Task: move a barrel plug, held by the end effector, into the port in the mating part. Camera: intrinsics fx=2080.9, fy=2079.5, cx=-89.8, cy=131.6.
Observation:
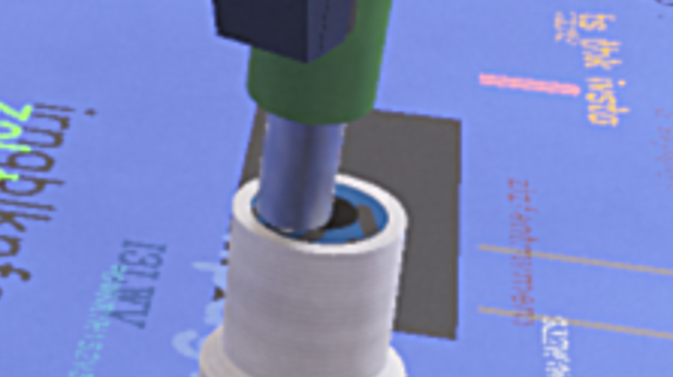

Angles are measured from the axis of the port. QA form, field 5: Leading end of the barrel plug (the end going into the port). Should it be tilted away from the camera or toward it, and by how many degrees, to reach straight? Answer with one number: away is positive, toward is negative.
-5.5°

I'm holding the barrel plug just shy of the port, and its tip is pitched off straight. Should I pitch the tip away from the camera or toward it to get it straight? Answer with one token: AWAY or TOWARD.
TOWARD

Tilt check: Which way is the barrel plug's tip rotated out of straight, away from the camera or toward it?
The tip is rotated 5.5° away from the camera.

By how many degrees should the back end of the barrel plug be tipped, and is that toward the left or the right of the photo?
2.0°, toward the left.

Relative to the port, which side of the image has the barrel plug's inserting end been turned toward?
Left

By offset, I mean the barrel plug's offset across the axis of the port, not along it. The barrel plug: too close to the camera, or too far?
Too close

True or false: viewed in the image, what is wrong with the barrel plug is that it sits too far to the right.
False

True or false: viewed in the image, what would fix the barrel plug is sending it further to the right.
True
